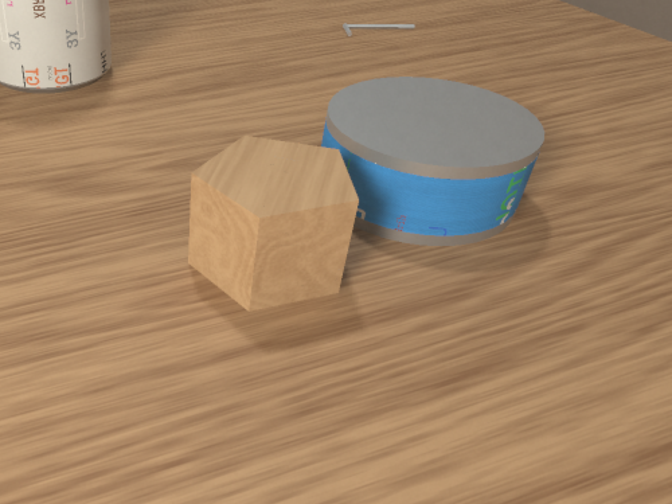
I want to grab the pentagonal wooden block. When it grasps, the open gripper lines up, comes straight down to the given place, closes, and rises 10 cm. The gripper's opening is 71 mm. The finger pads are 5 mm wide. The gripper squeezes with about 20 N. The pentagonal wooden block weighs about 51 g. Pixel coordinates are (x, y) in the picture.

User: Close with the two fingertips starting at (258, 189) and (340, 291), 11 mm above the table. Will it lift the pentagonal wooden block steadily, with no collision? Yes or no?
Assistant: Yes
